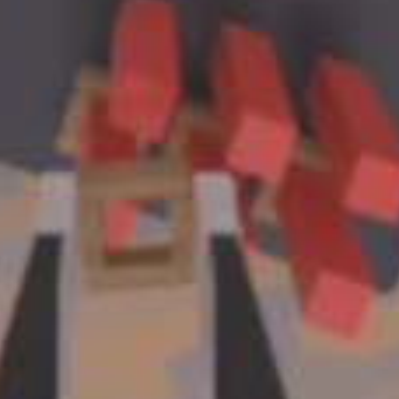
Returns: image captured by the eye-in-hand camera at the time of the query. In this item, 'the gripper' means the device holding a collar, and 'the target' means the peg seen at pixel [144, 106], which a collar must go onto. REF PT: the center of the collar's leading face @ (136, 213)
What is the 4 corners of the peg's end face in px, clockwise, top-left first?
(126, 71), (179, 89), (161, 142), (108, 124)
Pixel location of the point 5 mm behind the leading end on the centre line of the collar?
(136, 231)
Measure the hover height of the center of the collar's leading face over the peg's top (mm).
11.7 mm
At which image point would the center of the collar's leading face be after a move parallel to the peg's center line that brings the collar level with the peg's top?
(136, 176)
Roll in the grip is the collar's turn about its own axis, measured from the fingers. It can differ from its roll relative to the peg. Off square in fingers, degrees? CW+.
-4°
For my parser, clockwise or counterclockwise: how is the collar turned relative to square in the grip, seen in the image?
counterclockwise
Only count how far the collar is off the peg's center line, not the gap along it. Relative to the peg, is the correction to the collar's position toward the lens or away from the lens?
Toward the lens
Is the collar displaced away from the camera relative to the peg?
Yes
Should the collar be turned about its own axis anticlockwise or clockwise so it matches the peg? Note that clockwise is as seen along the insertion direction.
Clockwise
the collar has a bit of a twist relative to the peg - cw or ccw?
ccw
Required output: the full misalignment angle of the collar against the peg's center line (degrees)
0°
